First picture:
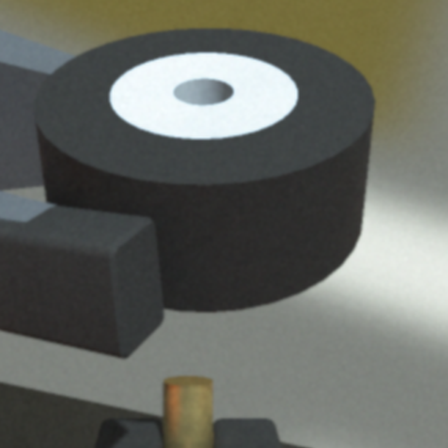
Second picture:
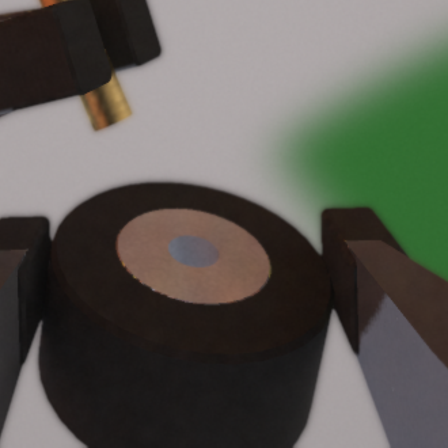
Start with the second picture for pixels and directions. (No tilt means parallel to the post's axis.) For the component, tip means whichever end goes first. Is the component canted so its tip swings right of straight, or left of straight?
Right

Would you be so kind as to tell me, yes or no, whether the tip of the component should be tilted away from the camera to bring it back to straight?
Yes

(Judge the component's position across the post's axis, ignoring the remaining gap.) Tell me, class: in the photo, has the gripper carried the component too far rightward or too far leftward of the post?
It has carried it too far rightward.
